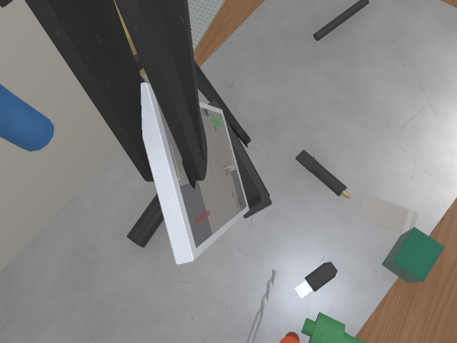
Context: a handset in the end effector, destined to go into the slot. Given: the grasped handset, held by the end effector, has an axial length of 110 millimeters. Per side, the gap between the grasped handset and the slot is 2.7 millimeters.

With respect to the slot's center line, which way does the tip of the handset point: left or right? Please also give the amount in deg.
12 degrees right
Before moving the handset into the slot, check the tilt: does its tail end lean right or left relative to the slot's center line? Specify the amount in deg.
12 degrees left
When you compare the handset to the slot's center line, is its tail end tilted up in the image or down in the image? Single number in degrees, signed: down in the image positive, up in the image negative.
0
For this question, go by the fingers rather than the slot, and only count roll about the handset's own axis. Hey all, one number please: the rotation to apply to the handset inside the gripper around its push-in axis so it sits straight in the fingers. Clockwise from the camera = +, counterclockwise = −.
14°
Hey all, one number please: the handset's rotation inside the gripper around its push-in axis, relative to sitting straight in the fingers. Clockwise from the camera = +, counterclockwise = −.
-14°
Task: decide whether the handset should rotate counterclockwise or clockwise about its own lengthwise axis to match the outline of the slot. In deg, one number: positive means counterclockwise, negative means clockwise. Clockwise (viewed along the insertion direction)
13
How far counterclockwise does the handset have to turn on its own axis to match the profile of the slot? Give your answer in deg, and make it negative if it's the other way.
13
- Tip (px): [230, 161]
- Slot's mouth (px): [230, 159]
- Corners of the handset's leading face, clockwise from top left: [211, 112], [222, 109], [249, 210], [239, 213]
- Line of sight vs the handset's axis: 14 degrees
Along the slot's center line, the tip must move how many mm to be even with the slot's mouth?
Unclear from nearly end-on: roughly 4 to 32 mm. A side view would settle it.
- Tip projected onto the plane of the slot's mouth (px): [231, 160]
